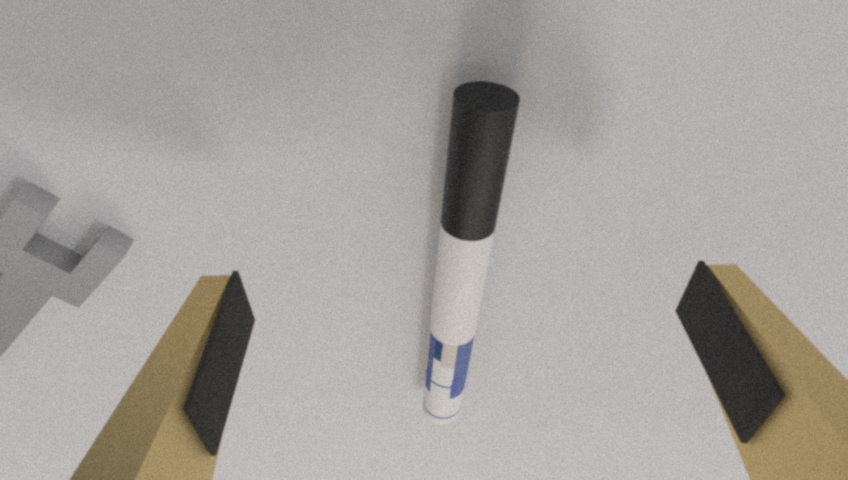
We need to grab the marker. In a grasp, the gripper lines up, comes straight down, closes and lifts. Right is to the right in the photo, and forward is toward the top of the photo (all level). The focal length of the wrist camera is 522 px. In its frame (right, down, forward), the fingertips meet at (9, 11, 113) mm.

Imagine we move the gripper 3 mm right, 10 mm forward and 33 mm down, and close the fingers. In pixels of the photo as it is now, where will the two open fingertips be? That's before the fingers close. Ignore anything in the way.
(283, 170) and (660, 163)

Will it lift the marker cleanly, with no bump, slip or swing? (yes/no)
no
